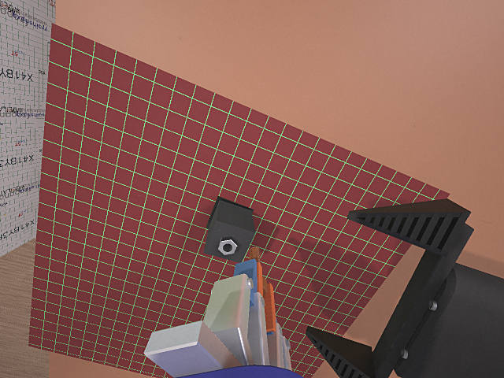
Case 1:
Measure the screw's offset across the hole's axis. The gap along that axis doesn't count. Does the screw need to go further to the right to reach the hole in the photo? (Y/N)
N

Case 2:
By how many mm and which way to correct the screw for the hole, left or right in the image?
21.4 mm left

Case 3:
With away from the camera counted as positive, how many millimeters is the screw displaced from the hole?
-7.1 mm

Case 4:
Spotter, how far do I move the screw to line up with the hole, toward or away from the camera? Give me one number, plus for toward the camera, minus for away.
-7.1 mm
